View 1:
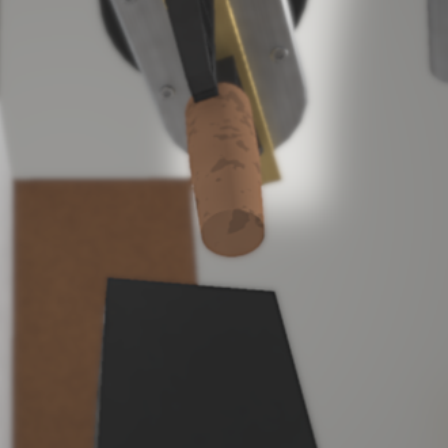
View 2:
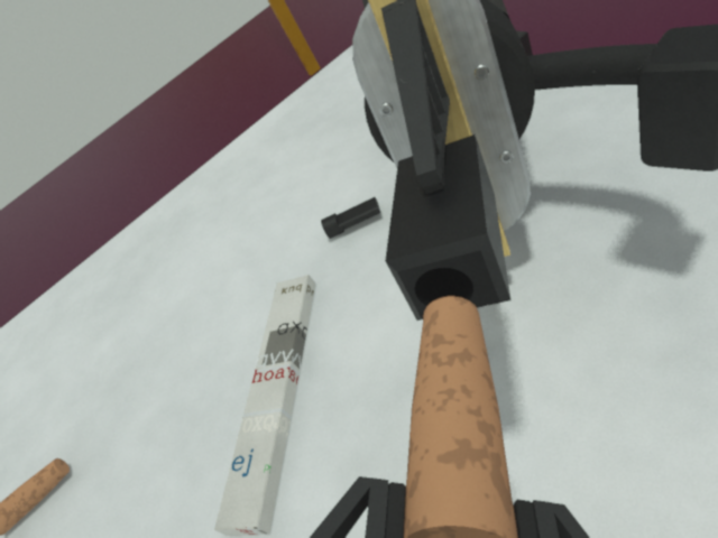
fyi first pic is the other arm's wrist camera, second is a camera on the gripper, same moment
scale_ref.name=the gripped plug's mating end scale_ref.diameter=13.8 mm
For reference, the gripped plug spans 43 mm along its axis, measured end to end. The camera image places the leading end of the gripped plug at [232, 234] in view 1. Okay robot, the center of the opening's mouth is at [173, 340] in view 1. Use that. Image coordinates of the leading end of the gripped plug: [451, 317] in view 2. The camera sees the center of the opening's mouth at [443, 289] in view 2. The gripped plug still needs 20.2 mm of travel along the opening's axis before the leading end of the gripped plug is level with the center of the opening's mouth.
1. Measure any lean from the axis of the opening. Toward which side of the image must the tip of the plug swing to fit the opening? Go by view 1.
Right

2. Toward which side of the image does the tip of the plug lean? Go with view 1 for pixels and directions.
Left

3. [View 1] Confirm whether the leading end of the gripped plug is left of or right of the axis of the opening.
right

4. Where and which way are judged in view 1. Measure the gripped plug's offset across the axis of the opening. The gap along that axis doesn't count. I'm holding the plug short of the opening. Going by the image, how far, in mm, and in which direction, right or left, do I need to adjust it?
11 mm, left

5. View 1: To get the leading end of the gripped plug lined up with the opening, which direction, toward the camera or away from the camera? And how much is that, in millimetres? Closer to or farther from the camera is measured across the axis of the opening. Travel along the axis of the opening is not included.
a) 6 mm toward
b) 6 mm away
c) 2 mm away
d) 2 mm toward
c

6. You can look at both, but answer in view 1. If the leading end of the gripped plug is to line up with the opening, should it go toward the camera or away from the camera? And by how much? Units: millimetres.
away, 2 mm
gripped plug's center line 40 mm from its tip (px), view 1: [218, 119]
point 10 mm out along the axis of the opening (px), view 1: [170, 292]
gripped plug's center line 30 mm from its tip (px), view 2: [456, 456]
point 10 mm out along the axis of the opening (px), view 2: [444, 319]
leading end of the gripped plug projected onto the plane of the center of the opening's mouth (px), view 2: [449, 252]
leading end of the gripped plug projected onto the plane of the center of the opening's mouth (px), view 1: [251, 323]
